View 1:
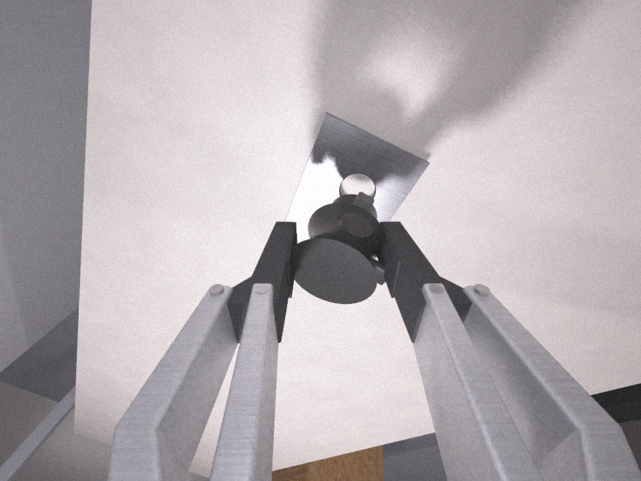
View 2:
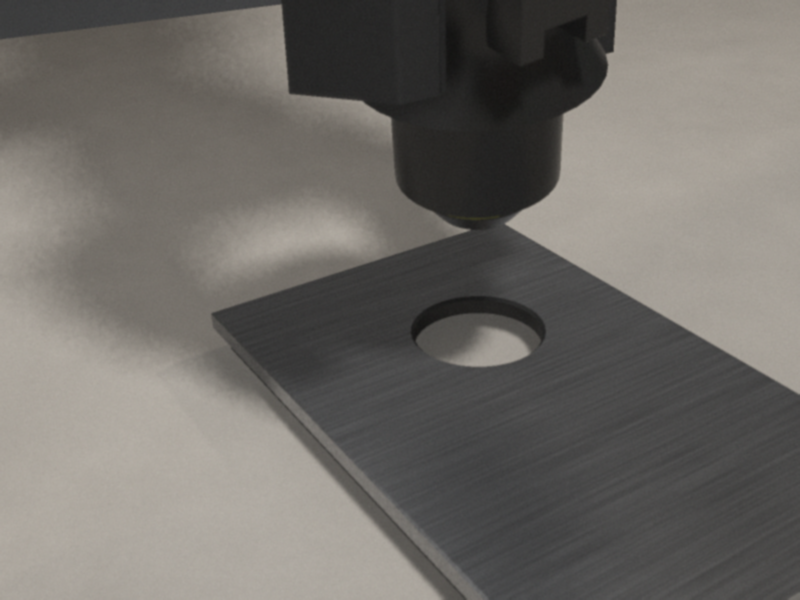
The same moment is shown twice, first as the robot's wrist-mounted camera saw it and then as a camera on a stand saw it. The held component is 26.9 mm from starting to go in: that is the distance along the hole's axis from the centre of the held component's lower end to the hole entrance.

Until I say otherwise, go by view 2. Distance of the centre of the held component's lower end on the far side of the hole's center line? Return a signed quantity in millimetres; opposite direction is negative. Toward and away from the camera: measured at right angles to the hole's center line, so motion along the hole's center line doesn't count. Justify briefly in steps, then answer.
View 2: leading end at (477,205), hole at (478,329)
View 1: leading end at (355,208), hole at (357,190)
Let g be the gap along the axis, d the offset away from view 2's camera, and s the offset to the right in view 2
s ≈ -0.1 mm
In view 2 it looks 22.8 mm out along the axis: 0.85 g + 0.52 d = 22.8
In view 1 it looks -0.4 mm across the axis (right is positive): 0.86 d + 0.52 s = -0.4
Solving: g = 27.1 mm, d = -0.4 mm
Answer: -0.4
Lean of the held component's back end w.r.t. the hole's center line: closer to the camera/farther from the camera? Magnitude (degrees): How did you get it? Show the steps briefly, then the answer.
If it were straight, the held component would be seen about 65° from end-on
It's seen about 55° from end-on
Its back end leans 65 - 55 = 10° closer to the camera, so its leading end points farther from the camera
Answer: 10 degrees closer
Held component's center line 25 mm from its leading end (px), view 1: (346,232)
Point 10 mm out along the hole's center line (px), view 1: (356,196)
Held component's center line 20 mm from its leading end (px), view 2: (476,110)
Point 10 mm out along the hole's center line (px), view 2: (477,284)
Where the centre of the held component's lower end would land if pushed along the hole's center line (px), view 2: (477,330)
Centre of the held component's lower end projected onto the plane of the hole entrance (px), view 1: (356,191)
